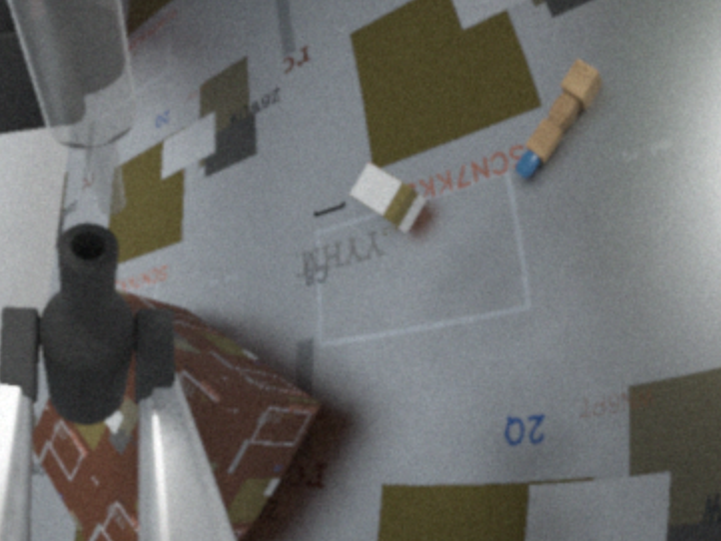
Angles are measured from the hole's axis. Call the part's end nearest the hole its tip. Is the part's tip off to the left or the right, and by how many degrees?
The right, 10°

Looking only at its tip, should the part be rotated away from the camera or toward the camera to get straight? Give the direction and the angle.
Toward the camera, 2°

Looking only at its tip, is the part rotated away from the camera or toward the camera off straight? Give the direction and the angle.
Away from the camera, 2°

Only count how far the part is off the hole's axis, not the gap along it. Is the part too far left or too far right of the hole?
right
